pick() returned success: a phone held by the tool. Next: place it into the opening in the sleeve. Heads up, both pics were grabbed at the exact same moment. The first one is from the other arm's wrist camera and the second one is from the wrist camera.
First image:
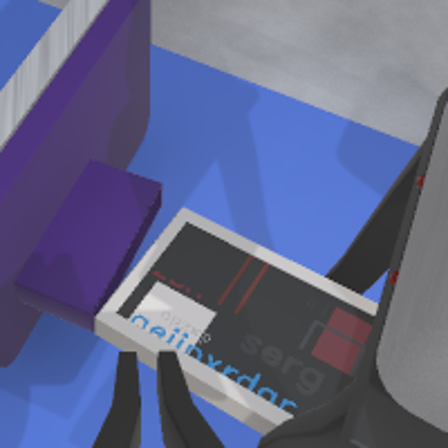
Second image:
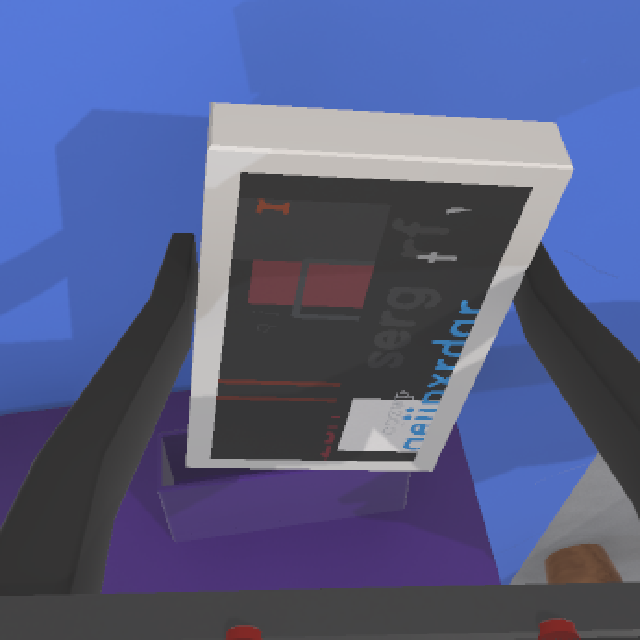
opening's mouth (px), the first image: [130, 255]
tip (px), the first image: [140, 267]
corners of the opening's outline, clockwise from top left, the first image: [161, 186], [161, 205], [95, 329], [93, 313]
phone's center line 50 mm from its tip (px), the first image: [267, 336]
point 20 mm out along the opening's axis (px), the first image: [180, 274]
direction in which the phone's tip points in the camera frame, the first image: [-0.83, -0.44, 0.34]
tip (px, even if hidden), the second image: [309, 447]
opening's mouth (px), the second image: [283, 444]
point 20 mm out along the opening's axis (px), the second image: [279, 403]
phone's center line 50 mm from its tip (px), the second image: [340, 326]
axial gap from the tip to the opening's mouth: 0.0067 m
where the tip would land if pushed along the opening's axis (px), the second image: [309, 460]
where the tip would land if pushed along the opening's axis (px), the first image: [123, 260]
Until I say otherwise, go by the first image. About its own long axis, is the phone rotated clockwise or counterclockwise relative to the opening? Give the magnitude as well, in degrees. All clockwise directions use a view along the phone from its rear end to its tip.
clockwise, 5°
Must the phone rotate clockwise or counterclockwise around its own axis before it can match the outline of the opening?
counterclockwise
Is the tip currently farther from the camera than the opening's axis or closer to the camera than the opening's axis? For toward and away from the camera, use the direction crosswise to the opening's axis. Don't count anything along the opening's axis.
closer
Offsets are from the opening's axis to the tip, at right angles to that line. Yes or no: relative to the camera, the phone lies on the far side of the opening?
No
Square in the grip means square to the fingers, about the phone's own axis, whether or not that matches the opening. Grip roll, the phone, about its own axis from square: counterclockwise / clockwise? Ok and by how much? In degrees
counterclockwise, 1°
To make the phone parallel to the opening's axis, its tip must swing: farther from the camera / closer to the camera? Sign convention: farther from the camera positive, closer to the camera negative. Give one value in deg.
-4
